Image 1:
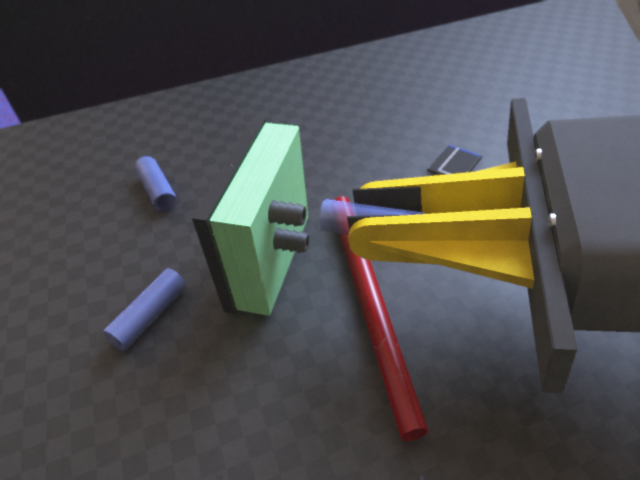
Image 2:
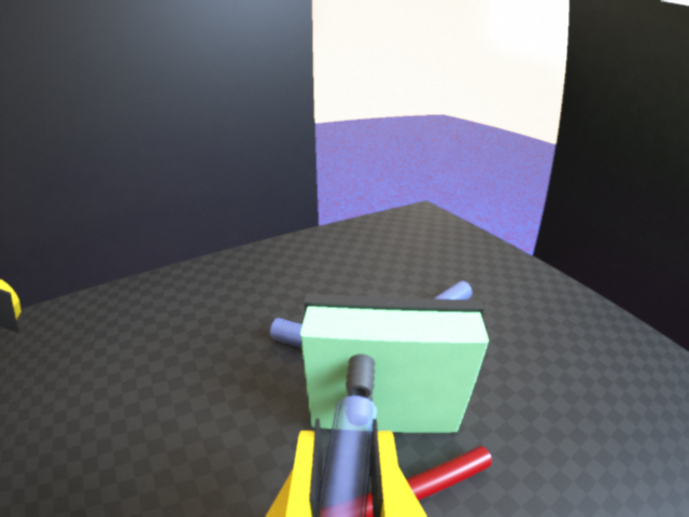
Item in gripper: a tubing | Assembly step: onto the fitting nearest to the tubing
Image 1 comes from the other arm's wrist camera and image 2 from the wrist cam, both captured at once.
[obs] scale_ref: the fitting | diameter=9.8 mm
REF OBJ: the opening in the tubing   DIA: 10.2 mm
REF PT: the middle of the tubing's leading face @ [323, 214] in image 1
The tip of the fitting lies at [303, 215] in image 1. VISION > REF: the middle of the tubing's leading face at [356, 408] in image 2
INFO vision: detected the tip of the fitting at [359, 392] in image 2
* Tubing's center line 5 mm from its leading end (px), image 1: [335, 216]
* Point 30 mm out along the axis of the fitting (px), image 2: [352, 472]
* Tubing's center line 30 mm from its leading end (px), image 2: [343, 493]
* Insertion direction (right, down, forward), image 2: [0.08, -0.50, 0.86]
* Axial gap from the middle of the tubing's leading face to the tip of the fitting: 8 mm
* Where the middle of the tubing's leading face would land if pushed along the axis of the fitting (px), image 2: [357, 387]
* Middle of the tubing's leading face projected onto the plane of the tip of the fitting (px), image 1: [302, 212]

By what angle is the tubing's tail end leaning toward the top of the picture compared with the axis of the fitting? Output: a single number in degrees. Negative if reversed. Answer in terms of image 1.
0
